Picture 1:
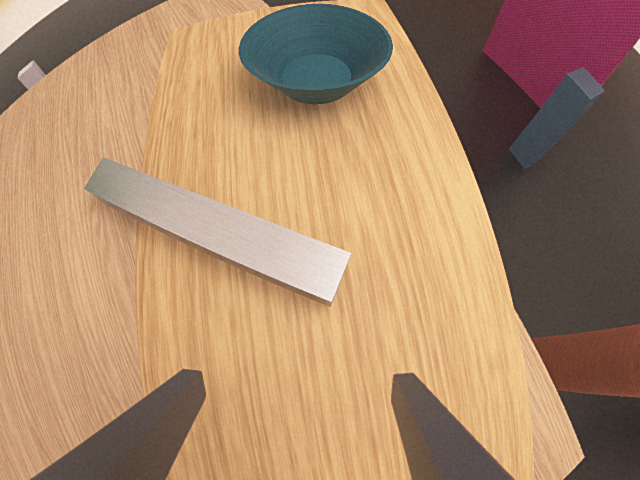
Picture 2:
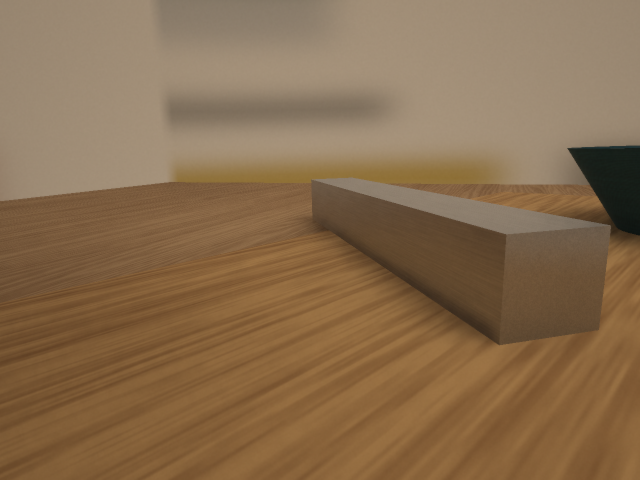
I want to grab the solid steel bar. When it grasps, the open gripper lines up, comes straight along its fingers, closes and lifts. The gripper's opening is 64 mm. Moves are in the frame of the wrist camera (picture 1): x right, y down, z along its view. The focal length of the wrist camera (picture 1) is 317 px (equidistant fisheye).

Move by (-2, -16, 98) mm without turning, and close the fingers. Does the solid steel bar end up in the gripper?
No

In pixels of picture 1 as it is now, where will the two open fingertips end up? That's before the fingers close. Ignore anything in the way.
(253, 293) and (355, 293)

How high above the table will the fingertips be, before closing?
12 mm

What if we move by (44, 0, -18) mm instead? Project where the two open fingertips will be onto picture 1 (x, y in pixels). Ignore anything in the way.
(332, 416) and (529, 391)

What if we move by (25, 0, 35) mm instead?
(284, 353) and (428, 349)

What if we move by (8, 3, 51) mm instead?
(254, 346) and (384, 345)

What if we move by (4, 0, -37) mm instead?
(169, 444) and (438, 450)
